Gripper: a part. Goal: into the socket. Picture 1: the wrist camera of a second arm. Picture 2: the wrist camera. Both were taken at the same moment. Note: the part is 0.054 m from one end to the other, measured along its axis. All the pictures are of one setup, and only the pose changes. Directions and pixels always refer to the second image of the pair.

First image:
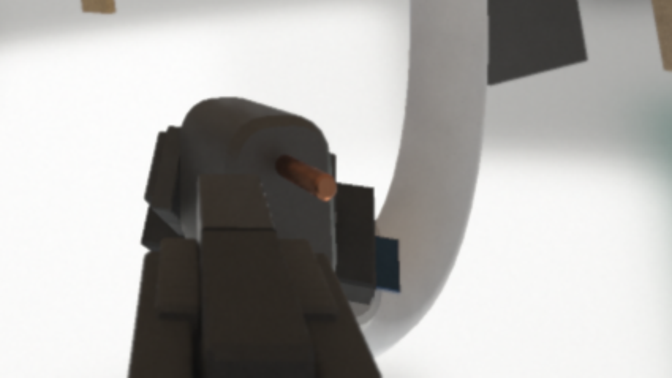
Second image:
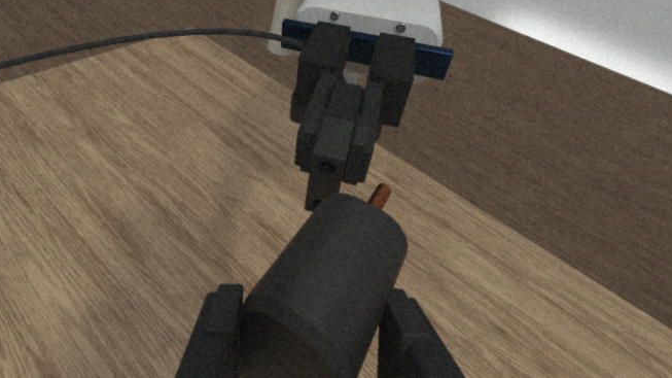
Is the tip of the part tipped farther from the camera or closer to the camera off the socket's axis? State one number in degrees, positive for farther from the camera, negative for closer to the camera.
+9

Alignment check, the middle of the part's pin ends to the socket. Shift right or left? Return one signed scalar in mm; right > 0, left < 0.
-18

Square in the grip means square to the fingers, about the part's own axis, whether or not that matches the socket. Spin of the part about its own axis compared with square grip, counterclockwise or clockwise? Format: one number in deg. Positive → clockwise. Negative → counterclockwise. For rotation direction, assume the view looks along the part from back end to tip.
+6

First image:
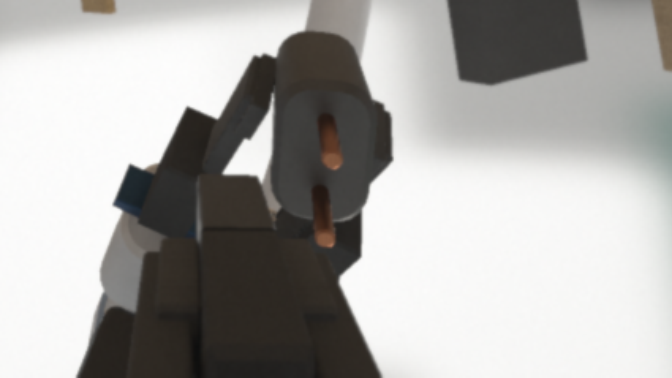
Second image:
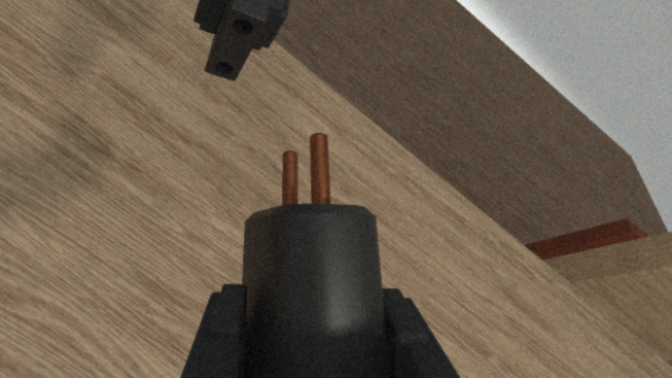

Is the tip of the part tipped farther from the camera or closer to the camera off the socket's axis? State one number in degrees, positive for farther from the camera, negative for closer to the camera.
-14

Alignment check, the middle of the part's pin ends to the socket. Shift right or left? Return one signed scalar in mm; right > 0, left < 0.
-23

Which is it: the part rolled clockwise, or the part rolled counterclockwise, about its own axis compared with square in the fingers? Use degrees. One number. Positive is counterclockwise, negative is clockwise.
-20

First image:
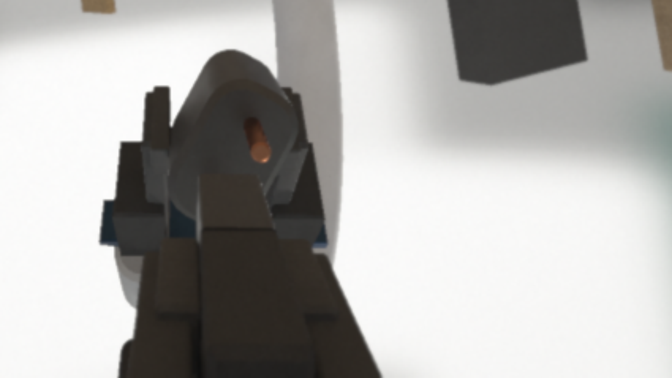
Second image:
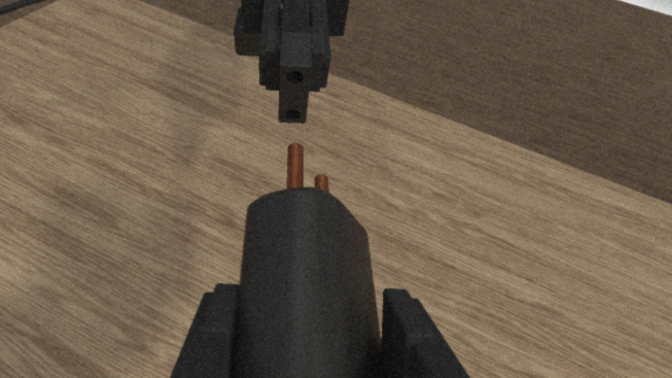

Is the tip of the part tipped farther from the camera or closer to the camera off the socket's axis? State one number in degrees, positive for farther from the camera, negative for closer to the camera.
-2

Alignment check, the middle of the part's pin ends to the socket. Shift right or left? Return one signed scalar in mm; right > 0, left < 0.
-5

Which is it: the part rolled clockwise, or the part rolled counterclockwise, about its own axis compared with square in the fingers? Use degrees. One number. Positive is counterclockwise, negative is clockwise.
+28

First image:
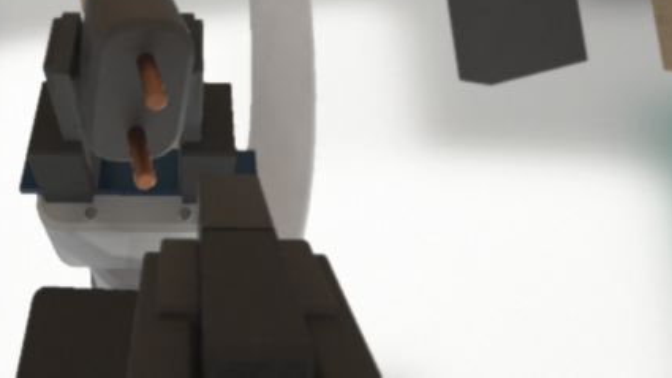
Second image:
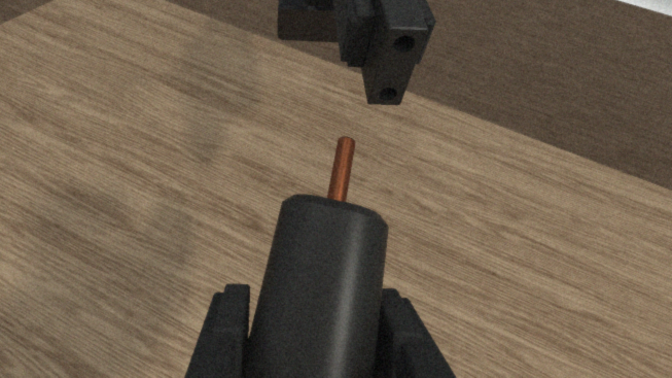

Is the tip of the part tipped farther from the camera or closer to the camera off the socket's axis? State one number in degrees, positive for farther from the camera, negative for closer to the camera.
-13

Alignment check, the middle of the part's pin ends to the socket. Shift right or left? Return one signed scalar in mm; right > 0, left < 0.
+17

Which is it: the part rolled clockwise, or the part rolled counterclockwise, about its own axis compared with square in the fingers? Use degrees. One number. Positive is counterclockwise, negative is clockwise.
+8

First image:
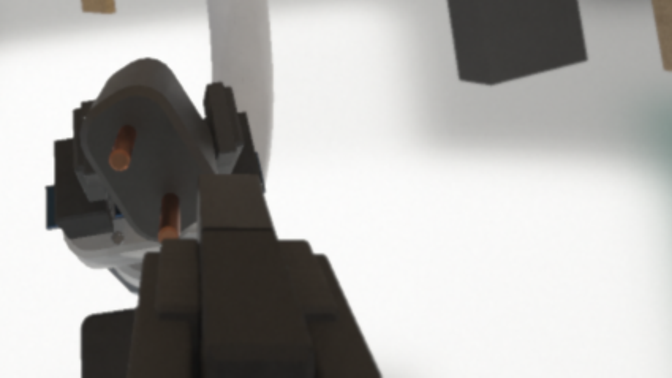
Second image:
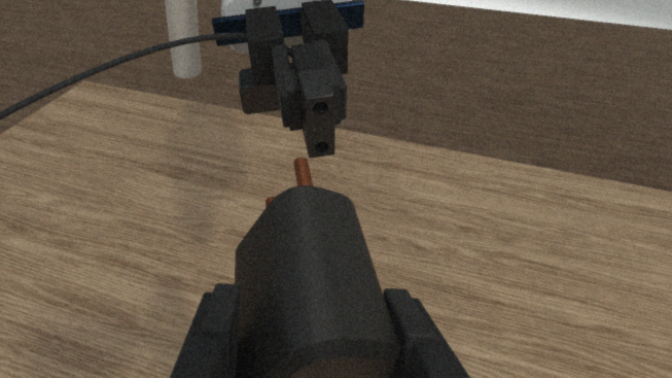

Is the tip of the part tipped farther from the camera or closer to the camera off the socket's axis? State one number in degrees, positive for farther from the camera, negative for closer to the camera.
0

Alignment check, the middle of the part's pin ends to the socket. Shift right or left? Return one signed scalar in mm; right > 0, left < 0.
+16

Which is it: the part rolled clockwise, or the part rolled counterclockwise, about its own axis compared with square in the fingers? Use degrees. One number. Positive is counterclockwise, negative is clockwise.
-27

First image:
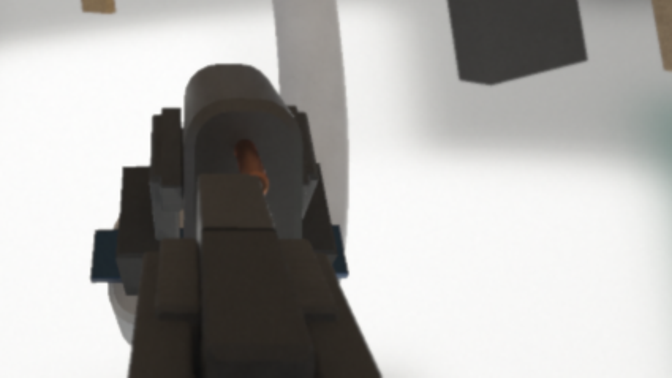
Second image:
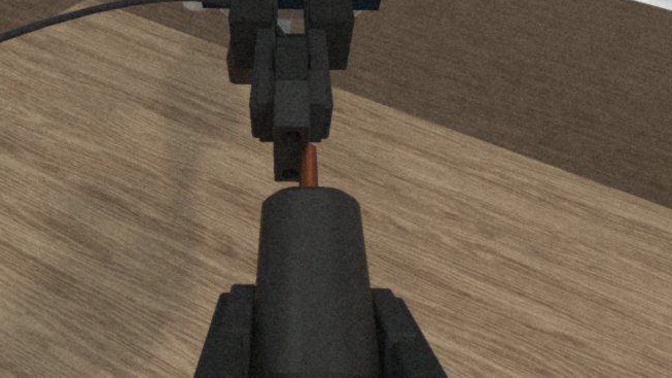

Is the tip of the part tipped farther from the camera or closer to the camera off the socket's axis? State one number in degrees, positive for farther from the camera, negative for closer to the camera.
0

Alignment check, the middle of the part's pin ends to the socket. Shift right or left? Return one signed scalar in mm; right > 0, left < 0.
-5

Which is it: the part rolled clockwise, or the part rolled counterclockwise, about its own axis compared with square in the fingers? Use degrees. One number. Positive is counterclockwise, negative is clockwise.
+1
